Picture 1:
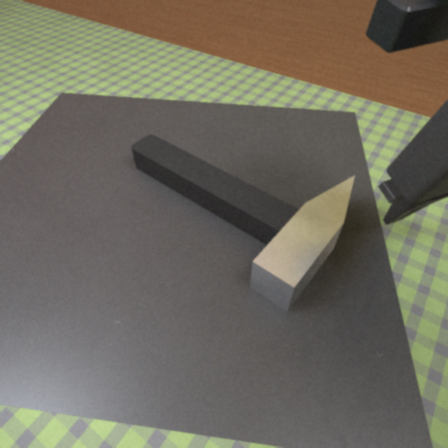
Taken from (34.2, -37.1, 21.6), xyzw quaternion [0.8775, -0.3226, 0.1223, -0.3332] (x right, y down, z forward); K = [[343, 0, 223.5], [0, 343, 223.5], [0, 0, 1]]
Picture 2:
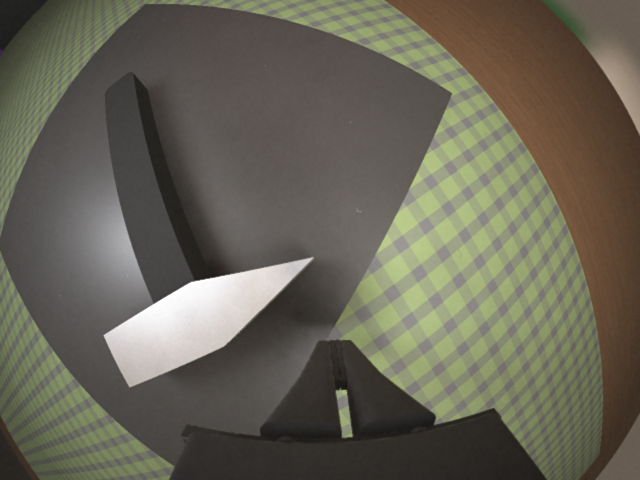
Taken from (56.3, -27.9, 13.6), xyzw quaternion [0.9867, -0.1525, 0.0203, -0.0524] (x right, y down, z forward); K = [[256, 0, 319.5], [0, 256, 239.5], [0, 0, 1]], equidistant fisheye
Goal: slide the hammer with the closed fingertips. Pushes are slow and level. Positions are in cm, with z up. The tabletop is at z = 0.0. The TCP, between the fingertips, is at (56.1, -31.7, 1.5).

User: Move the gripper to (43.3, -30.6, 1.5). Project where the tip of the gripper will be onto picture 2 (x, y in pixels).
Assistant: (126, 367)

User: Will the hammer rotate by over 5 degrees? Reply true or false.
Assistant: true
